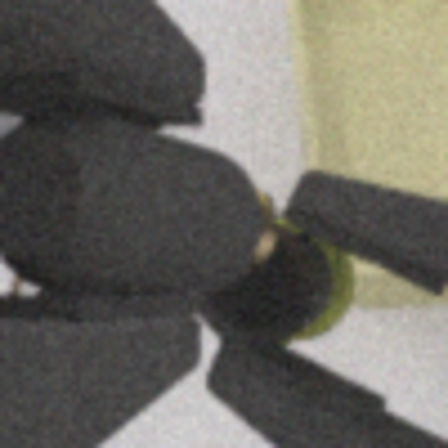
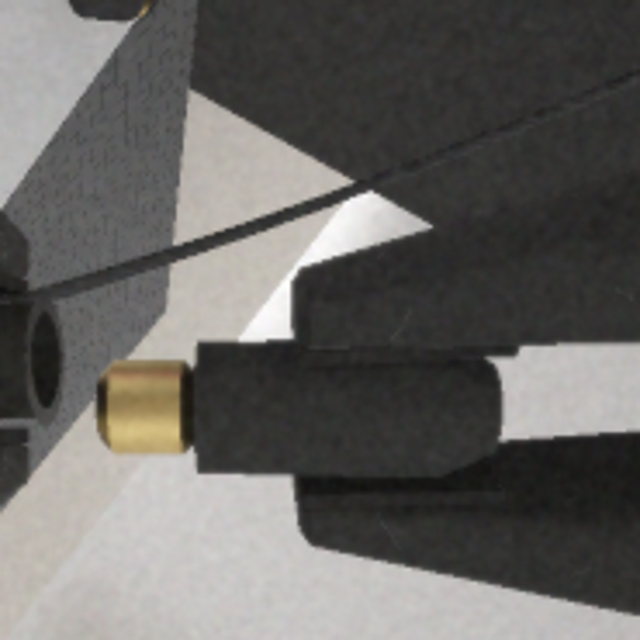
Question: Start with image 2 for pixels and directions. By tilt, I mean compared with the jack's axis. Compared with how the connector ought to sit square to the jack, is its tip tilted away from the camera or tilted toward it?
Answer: Toward it

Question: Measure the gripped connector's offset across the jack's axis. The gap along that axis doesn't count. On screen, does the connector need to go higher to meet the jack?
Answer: Yes

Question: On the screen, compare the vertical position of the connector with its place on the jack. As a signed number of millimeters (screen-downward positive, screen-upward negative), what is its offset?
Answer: +6.8 mm

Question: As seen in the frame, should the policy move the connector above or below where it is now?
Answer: Above

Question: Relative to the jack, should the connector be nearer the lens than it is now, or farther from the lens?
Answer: Nearer

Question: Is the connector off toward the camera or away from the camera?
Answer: away from the camera

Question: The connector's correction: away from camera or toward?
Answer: Toward the camera.
